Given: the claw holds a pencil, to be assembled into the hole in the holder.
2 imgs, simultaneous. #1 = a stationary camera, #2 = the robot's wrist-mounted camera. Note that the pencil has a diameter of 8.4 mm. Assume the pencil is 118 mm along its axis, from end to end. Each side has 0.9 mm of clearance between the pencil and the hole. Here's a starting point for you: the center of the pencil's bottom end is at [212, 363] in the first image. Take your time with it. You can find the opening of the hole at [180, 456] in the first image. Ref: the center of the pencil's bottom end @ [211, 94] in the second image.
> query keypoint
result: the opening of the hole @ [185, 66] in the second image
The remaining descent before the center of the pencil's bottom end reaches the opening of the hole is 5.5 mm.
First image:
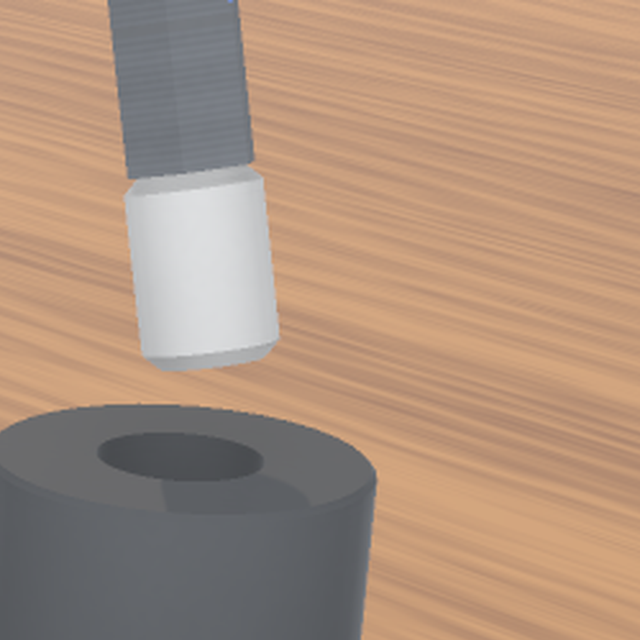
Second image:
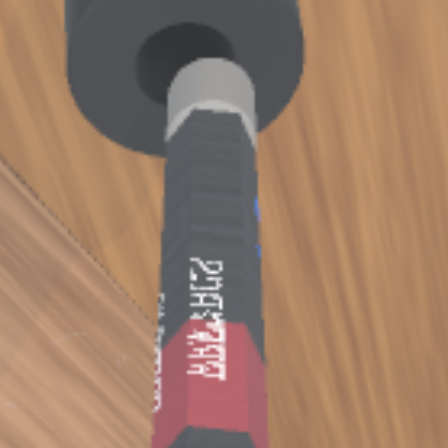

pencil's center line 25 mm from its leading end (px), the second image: [211, 214]
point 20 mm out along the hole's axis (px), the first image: [206, 133]
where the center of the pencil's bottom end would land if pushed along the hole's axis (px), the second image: [207, 59]
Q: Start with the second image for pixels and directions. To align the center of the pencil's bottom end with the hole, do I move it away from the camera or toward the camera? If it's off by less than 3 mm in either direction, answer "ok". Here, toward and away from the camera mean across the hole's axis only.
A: ok
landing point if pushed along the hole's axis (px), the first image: [205, 449]
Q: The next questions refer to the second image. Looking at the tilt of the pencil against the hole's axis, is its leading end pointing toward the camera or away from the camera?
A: away
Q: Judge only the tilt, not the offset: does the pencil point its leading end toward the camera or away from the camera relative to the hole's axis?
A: away
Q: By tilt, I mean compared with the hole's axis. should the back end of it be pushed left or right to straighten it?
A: right
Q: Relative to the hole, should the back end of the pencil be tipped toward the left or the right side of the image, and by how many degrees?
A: Toward the right side, 3 degrees
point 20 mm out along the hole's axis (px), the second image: [197, 199]
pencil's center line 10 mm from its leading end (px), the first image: [194, 199]
